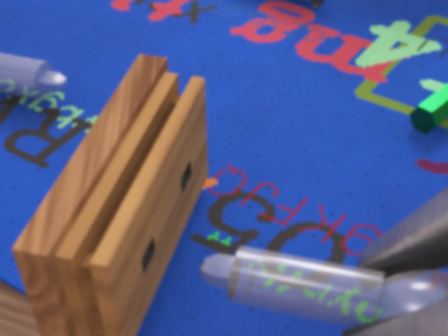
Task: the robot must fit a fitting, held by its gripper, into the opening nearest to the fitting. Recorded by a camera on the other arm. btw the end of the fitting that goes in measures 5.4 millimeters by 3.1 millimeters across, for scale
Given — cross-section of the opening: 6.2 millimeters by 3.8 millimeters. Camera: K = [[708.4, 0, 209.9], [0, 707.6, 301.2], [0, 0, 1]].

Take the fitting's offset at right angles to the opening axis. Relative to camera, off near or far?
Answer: Near
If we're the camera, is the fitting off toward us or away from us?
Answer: toward us
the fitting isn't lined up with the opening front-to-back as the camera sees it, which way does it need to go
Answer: back, away from the camera
